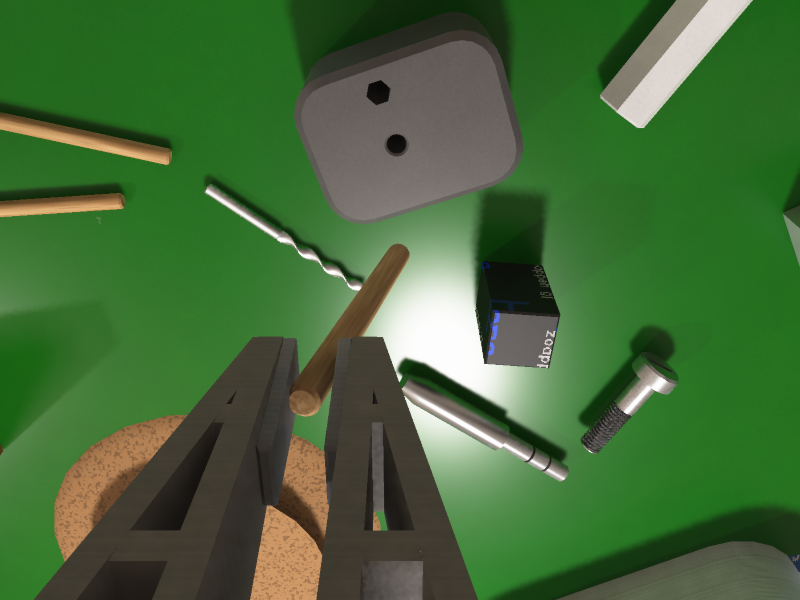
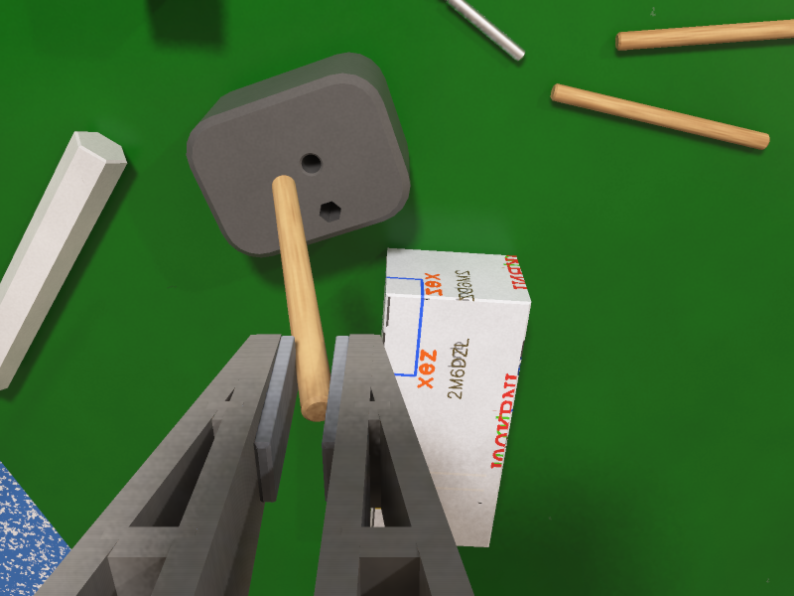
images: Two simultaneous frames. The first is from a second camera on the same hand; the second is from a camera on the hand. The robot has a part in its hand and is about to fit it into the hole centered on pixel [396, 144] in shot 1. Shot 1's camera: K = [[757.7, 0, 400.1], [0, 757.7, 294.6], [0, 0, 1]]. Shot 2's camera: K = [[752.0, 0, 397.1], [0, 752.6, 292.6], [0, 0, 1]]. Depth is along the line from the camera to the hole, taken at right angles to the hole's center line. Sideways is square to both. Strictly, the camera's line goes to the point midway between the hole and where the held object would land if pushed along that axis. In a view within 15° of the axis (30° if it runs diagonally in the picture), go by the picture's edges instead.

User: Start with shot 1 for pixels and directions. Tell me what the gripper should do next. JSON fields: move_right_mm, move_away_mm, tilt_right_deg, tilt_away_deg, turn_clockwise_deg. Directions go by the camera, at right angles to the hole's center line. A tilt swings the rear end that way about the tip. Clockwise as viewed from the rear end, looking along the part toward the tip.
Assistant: {"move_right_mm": -0.8, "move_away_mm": -10.0, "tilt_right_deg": 11, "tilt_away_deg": 8, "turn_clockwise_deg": 0}
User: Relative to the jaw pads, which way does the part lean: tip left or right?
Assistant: right
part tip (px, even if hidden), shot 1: (399, 253)
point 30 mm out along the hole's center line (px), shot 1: (396, 187)
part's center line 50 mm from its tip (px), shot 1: (333, 354)
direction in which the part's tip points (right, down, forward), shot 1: [0.19, -0.35, 0.92]
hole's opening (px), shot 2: (311, 164)
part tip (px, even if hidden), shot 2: (283, 184)
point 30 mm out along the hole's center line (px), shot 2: (297, 207)
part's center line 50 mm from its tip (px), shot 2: (308, 340)
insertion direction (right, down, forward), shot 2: [0.00, -0.47, 0.88]
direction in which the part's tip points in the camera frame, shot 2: [-0.19, -0.58, 0.79]
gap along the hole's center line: 43 mm
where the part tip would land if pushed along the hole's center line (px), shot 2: (306, 126)
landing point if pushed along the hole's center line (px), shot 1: (399, 182)
